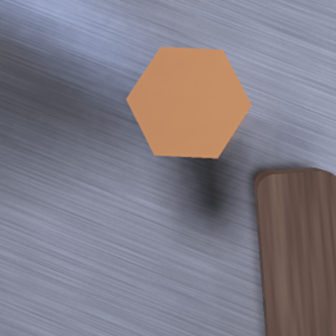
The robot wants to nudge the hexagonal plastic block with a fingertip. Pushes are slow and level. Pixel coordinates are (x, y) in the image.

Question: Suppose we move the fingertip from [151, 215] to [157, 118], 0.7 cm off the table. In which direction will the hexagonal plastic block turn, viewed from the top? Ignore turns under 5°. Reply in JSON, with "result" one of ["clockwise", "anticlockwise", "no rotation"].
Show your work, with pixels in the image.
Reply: In the image, it goes mostly up.
The center of mass is at [191, 104].
The push's line passes left of the center of mass.
Pushing up, left of the center of mass, turns it clockwise.
Answer: {"result": "clockwise"}
